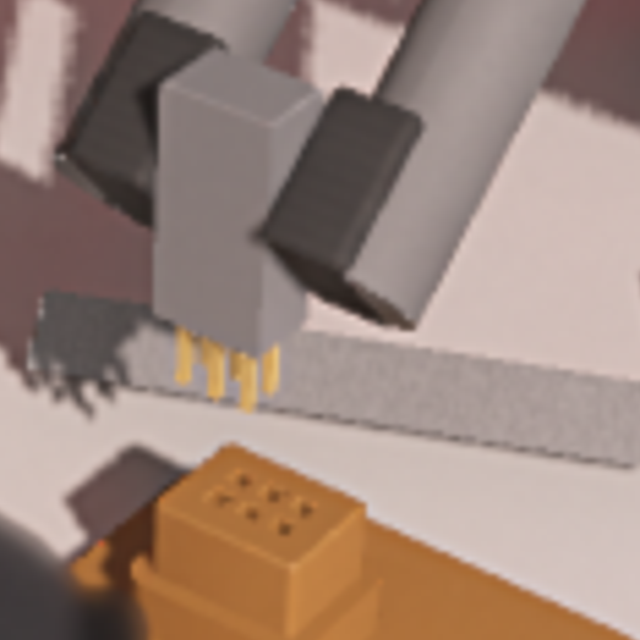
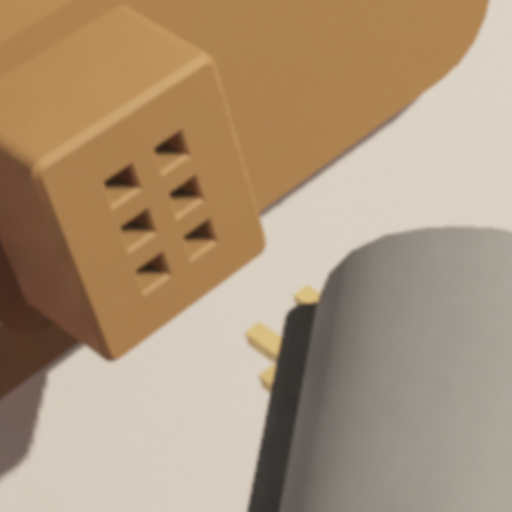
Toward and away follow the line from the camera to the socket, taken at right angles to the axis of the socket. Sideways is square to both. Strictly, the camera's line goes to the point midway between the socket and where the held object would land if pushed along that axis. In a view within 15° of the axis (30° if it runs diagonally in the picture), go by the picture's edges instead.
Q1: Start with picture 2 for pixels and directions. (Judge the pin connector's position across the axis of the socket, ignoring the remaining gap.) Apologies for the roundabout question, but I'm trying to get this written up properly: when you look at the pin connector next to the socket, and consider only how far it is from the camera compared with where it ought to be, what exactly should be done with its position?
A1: Move it closer to the camera
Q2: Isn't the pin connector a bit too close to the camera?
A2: No
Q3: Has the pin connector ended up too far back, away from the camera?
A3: Yes
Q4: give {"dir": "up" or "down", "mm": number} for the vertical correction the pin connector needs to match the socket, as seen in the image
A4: {"dir": "up", "mm": 2.6}
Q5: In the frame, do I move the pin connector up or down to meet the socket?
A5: up
